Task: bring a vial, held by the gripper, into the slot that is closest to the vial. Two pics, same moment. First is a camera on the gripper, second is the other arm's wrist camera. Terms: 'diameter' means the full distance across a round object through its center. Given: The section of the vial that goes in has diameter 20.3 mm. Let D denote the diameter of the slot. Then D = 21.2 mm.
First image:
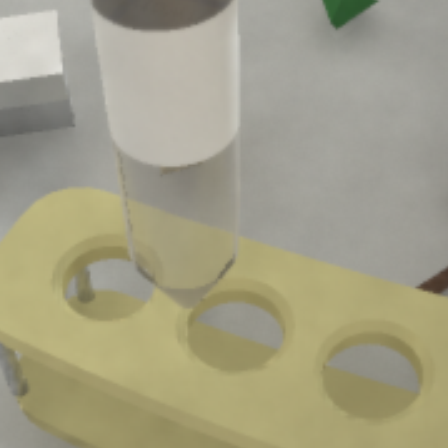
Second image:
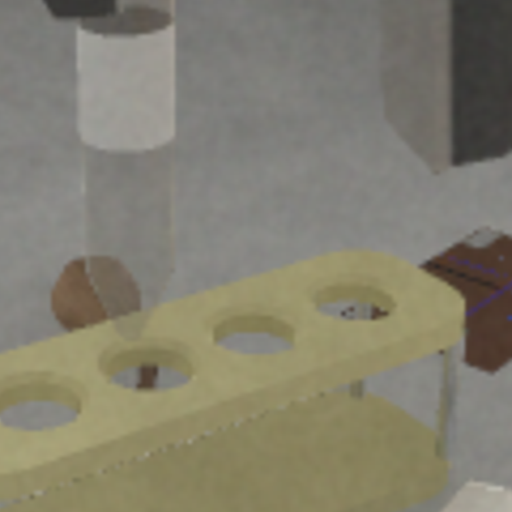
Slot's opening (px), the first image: (235, 324)
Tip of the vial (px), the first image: (188, 298)
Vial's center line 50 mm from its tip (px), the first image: (174, 122)
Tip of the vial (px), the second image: (130, 335)
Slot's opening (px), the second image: (149, 362)
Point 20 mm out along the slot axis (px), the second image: (148, 289)
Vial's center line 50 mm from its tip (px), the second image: (127, 136)
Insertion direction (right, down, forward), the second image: [0.05, 0.90, 0.42]
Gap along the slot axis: 12.4 mm
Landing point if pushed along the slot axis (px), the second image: (131, 381)
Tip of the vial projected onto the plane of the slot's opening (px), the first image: (190, 329)
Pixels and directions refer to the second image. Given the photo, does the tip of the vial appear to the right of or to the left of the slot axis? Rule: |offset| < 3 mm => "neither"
Left
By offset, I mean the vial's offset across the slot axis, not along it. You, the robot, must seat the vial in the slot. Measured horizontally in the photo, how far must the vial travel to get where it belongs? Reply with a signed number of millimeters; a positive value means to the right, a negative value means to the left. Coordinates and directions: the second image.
+4.4 mm
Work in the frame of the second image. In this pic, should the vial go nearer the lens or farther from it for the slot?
Farther
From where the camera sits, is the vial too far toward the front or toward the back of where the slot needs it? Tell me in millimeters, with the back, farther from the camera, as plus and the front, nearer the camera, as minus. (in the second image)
-8.5 mm
